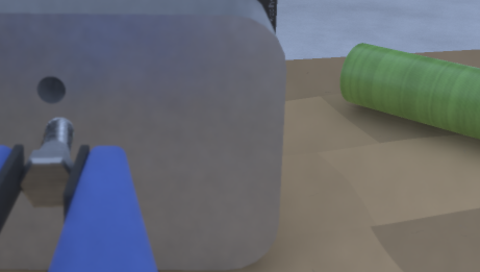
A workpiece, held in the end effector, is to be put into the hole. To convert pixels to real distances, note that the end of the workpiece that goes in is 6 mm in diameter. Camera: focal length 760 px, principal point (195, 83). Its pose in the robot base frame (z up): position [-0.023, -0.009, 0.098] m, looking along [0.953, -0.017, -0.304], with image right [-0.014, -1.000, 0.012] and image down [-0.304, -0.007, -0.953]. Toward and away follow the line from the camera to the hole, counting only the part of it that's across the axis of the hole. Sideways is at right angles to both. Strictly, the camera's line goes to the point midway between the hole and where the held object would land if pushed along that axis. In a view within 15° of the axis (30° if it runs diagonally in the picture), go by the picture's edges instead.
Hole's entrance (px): (51, 90)
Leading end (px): (59, 130)
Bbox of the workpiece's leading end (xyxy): [45, 117, 73, 143]
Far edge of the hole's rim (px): (45, 102)
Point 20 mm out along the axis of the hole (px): (34, 122)
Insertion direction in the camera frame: [-0.01, -0.30, 0.95]
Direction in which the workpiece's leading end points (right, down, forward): [-0.09, -0.30, 0.95]
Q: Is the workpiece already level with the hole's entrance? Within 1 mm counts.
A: No
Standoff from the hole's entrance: 11 mm
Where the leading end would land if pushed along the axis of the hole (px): (67, 112)
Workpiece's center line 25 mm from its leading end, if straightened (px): (37, 182)
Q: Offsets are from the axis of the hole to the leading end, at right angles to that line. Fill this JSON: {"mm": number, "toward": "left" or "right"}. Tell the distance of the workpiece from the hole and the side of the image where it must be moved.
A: {"mm": 5, "toward": "left"}
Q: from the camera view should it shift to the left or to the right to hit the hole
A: to the left
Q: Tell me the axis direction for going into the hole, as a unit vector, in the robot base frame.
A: [1.00, 0.00, 0.00]
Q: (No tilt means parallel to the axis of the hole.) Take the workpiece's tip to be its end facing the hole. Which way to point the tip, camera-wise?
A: Toward the camera.
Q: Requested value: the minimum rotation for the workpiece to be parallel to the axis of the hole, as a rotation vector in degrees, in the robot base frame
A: [0, 0, -4]
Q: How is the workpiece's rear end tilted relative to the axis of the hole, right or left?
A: Right
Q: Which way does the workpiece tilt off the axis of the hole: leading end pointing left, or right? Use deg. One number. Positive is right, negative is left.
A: -4
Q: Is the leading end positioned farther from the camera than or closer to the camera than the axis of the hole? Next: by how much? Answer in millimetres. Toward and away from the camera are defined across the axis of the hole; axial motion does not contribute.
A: Farther, 3 mm
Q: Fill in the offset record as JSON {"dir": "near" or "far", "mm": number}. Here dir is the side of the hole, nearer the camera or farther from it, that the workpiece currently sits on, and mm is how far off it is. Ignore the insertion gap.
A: {"dir": "far", "mm": 3}
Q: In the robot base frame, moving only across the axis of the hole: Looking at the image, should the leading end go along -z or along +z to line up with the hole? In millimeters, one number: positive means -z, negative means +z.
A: -5
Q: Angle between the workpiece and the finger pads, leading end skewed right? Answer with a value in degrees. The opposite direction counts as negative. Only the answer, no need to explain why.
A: -4
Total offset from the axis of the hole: 6 mm
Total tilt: 4°
